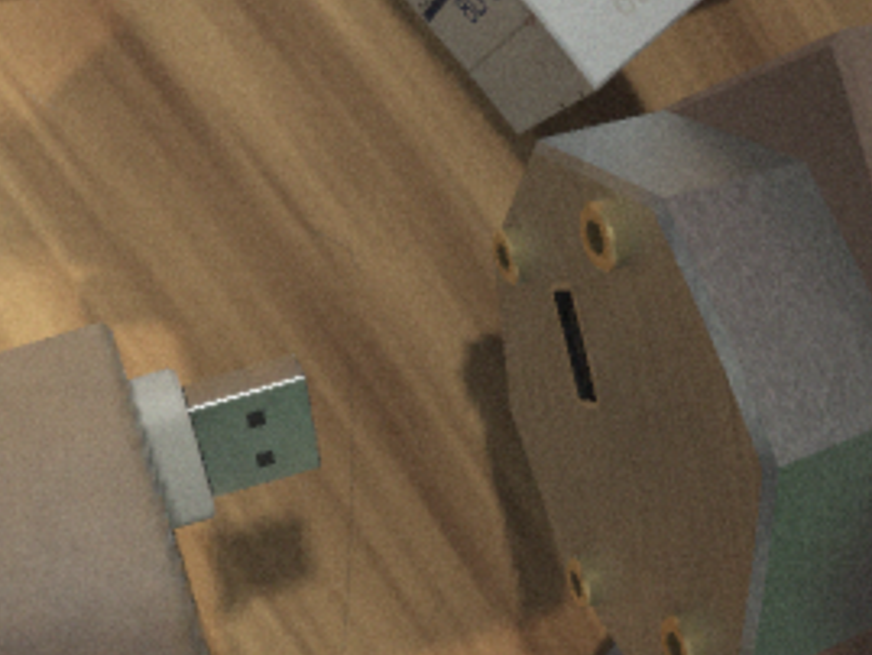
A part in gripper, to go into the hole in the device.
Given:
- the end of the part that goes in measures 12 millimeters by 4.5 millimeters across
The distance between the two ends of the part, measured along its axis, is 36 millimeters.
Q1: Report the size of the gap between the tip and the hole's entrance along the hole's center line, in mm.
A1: 32.2 mm
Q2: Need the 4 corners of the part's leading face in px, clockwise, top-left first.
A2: (294, 352), (305, 376), (322, 468), (311, 442)
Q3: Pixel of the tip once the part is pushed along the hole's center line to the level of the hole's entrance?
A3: (586, 329)
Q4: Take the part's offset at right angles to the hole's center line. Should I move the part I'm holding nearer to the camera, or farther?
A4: I should move it farther.
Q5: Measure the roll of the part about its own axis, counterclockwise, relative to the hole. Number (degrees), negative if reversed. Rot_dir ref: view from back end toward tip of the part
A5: -32
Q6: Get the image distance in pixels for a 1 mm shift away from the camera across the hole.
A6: 3.4
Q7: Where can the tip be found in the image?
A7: (308, 411)
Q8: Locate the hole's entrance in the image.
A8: (575, 345)
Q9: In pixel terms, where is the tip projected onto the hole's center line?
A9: (307, 424)
